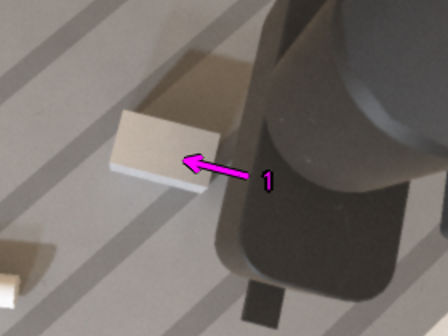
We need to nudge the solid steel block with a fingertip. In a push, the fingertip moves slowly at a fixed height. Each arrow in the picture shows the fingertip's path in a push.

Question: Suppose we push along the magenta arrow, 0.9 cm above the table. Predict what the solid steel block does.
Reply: It slides along with almost no turn.
